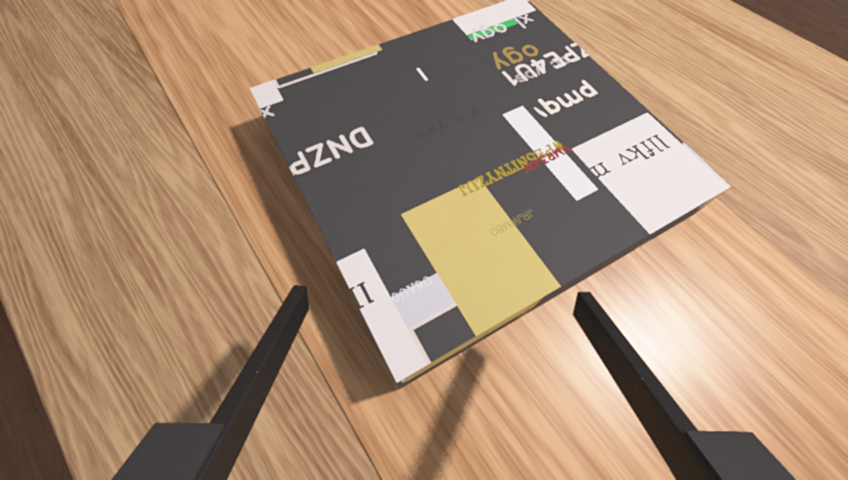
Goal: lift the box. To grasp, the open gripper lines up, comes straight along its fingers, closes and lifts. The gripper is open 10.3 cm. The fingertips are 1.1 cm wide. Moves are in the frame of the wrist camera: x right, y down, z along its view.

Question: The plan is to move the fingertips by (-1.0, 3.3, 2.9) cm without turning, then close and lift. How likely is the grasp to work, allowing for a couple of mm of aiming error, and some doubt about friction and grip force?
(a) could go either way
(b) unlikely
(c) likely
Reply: b
